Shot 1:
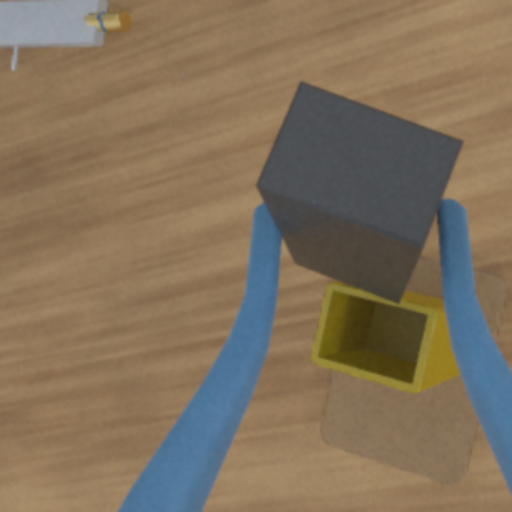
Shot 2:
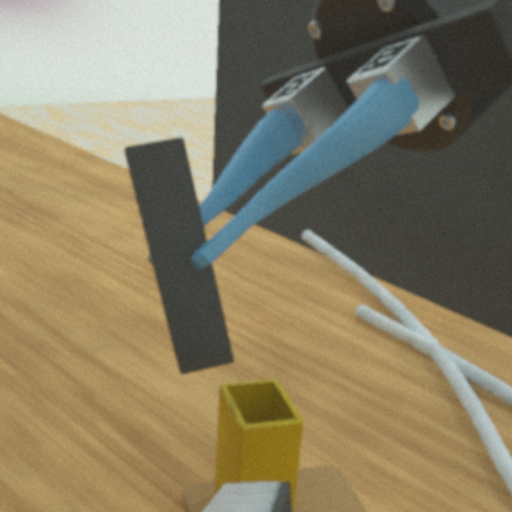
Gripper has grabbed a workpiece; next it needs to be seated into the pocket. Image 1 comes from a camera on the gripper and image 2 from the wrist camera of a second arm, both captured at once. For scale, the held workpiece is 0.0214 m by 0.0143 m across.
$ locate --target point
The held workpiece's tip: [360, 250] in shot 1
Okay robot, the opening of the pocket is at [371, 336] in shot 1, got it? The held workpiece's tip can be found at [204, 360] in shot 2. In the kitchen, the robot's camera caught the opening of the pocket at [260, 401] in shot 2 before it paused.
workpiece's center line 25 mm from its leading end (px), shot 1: [360, 221]
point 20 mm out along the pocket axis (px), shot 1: [337, 340]
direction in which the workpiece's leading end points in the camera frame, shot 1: [0.00, 0.20, 0.98]
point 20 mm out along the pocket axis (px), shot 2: [265, 340]
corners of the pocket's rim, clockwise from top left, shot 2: [225, 385], [273, 381], [297, 418], [246, 424]
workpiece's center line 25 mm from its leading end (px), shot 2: [182, 270]
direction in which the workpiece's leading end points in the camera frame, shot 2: [0.17, 0.94, 0.29]
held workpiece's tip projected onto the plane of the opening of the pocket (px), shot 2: [202, 410]
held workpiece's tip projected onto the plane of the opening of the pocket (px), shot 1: [384, 255]

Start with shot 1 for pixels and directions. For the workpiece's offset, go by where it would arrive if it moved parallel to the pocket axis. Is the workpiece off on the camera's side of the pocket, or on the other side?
the camera's side

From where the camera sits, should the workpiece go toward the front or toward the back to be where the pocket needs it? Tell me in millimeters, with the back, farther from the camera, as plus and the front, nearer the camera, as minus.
+2.3 mm

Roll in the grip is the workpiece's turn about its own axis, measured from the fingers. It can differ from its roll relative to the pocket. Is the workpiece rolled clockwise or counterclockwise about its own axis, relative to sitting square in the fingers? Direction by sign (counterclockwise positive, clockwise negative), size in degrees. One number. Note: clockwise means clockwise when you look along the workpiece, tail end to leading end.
-21

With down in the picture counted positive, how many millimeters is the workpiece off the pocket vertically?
-17.3 mm

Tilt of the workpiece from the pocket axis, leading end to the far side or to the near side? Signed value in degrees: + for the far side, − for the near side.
19

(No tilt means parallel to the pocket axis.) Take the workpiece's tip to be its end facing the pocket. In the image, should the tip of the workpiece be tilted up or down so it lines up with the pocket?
up

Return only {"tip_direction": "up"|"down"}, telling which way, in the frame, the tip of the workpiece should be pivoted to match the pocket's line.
{"tip_direction": "up"}

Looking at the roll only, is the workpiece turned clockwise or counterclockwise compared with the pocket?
clockwise

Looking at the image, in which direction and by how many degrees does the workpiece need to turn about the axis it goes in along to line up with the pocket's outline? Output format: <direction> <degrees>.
counterclockwise 7
